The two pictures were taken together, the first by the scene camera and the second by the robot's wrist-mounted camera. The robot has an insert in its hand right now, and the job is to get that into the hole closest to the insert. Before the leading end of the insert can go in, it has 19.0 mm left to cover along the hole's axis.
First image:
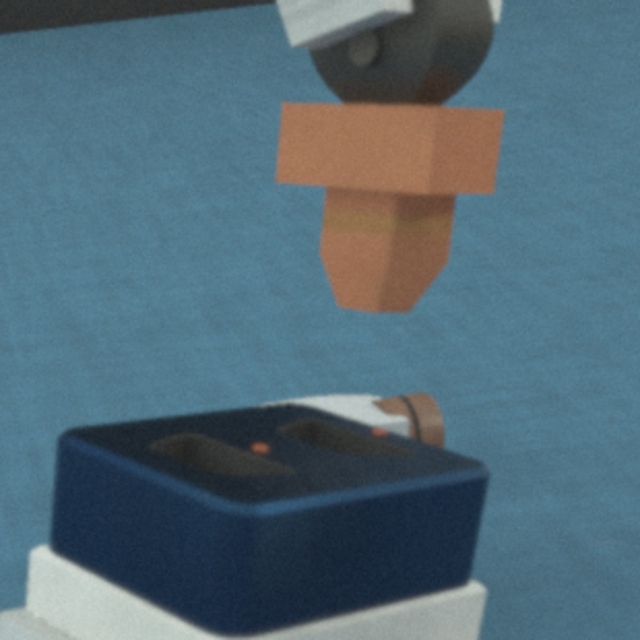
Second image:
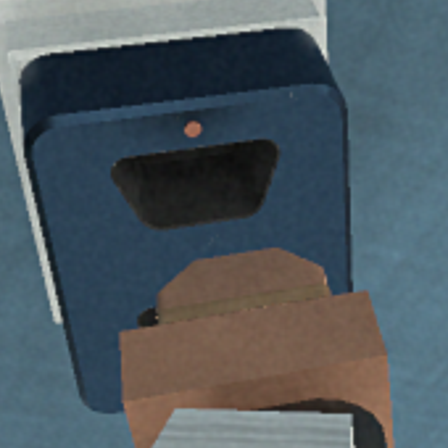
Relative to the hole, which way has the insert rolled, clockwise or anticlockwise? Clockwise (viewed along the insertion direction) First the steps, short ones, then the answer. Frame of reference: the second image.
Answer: Across its tip, its midline runs from [194, 278] to [282, 263]
Matched to the hole, that would run from [194, 276] to [282, 265]
So it's rolled about 3° anticlockwise
Final answer: Anticlockwise
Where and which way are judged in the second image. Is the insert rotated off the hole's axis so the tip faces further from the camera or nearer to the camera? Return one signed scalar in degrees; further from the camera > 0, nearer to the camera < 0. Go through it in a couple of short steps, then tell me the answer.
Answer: If it were straight, the insert would be seen about 38° from end-on
It's seen about 37° from end-on
Its back end leans 38 - 37 = 1° nearer to the camera, so its tip points further from the camera
Final answer: 1
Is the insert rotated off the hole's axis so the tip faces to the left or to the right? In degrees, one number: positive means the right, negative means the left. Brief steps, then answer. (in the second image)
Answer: Tip at [238, 271]
20 mm back along its center line: [258, 384]
If it were straight, that would be at [270, 383]
The difference has a component of 12.0 px to the left
At about 9.62 px/mm, that's 12.0 / 9.62 = 1.2 mm
Its back end leans asin(1.2 / 20) = 3° that way, so its tip points to the right
Final answer: 3
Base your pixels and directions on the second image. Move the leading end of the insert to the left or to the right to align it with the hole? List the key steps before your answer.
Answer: Tip at [238, 271], hole at [199, 186]
Gap along the axis ≈ 19.0 mm
Pushed straight in, it lands at [214, 184]
Its miss has a component of 14.4 px to the right
Scale that way ≈ 7.82 px/mm
Offset = 14.4 / 7.82 = 1.8 mm
Final answer: Left
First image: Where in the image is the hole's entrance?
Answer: [338, 438]
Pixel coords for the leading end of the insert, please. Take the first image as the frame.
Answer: [368, 309]
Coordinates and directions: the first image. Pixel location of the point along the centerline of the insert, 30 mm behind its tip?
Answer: [393, 79]
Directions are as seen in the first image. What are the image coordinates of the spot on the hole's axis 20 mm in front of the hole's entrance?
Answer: [359, 299]
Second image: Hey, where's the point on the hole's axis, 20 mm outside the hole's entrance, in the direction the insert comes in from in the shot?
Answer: [224, 278]
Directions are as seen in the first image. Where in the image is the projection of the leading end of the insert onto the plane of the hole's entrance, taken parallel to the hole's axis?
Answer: [348, 441]
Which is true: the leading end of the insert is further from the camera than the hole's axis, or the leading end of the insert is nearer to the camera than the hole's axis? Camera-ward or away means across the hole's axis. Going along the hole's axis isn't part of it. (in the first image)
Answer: Nearer
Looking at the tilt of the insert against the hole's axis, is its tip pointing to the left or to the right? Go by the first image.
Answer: Right
